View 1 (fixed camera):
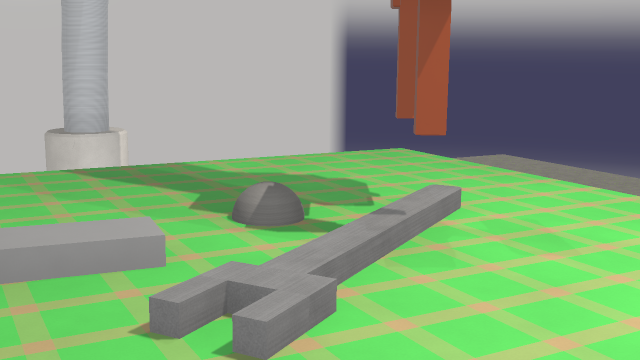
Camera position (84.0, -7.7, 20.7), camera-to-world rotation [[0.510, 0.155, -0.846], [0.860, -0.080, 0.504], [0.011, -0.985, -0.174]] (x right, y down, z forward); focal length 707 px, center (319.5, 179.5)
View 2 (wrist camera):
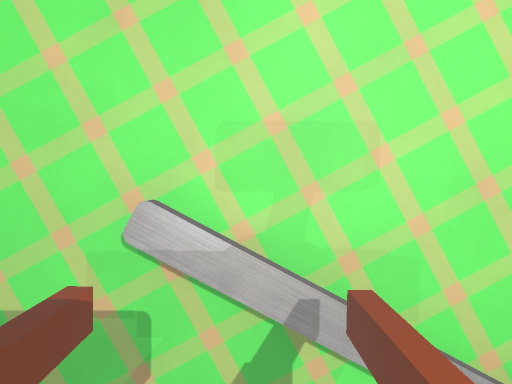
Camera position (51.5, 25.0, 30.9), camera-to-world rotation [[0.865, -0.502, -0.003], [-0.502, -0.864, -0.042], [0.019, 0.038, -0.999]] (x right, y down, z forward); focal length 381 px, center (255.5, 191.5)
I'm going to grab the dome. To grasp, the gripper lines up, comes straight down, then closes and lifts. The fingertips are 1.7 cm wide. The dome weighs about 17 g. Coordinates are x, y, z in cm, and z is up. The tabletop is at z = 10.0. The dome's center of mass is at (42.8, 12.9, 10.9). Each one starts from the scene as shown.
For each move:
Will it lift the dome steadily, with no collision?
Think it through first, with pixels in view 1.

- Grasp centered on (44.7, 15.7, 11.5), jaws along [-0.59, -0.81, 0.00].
Open fingertips: (246, 194) and (394, 198)
Their height above the table: 1.5 cm
Way in: a finger hits the dome at (246, 189).
Answer: No

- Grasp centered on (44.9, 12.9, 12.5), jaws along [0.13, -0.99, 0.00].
Open fingertips: (215, 194) and (342, 178)
Their height above the table: 2.5 cm
Way in: clear.
Between the pads: nothing. They close 0.4 cm short of it.
Answer: No
